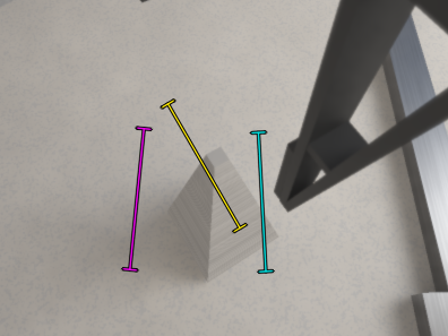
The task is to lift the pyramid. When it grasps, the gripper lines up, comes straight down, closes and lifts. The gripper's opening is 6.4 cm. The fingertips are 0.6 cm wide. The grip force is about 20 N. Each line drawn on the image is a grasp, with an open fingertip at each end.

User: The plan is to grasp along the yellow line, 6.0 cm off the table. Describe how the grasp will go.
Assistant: It's held firmly, and lifts cleanly.
